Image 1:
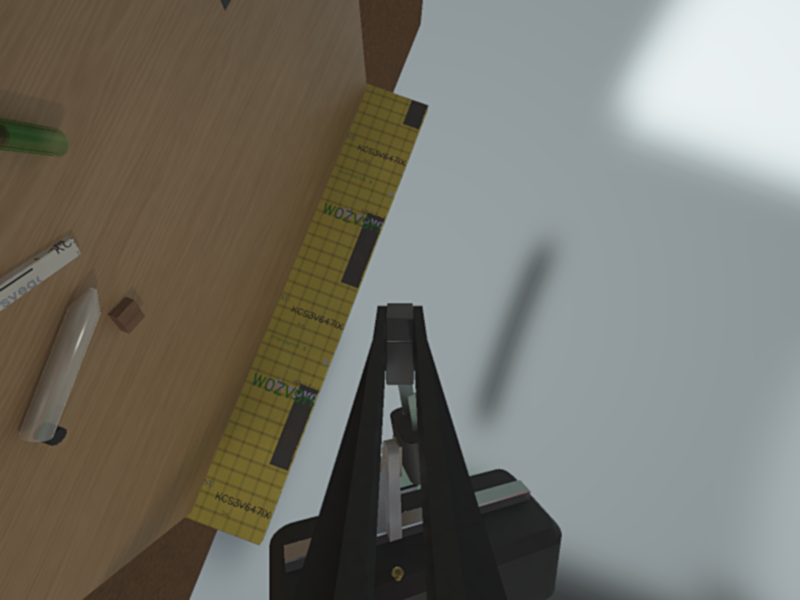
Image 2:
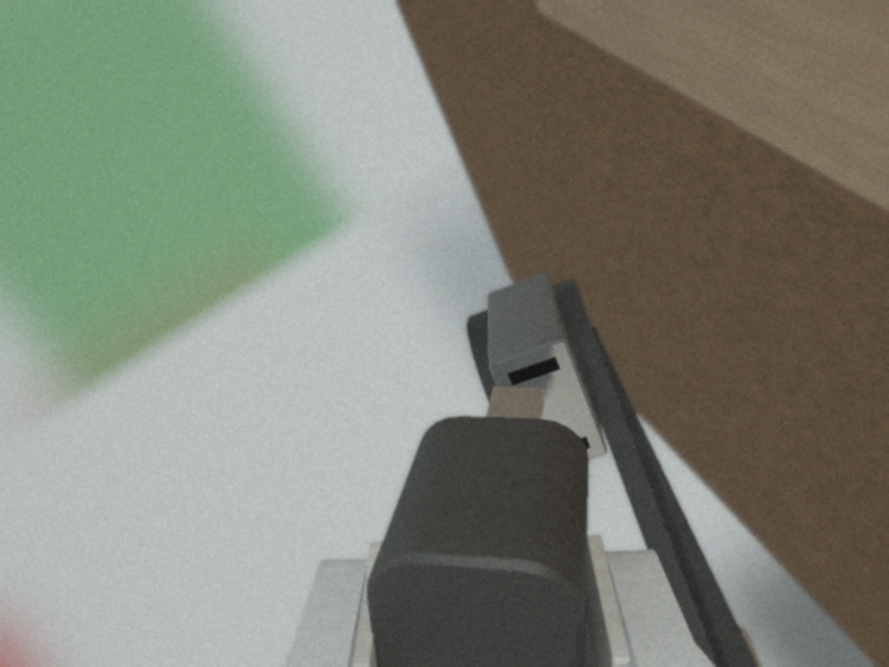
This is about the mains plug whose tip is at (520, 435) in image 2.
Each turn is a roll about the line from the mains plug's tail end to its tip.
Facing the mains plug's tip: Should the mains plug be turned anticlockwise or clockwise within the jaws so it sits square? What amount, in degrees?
0°
